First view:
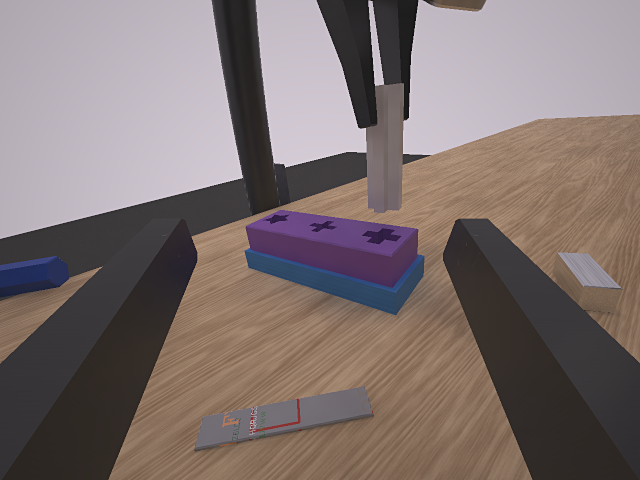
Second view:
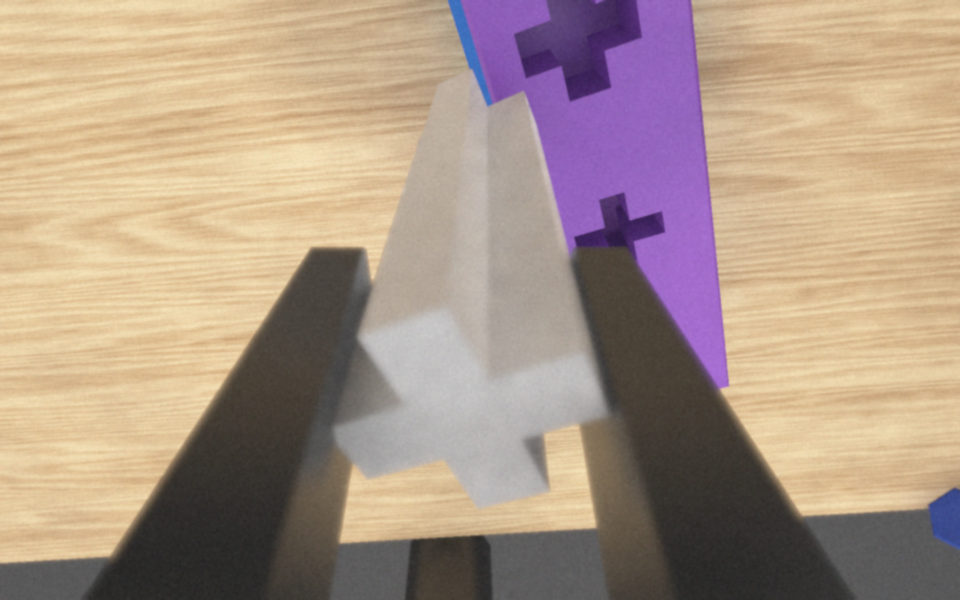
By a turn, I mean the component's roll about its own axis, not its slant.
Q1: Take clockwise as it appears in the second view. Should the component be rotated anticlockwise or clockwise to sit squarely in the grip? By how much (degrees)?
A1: clockwise, 24°
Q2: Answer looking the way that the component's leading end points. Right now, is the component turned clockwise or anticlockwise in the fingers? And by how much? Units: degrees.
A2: anticlockwise, 24°
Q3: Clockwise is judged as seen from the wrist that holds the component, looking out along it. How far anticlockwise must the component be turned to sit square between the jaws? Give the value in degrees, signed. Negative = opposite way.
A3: -24
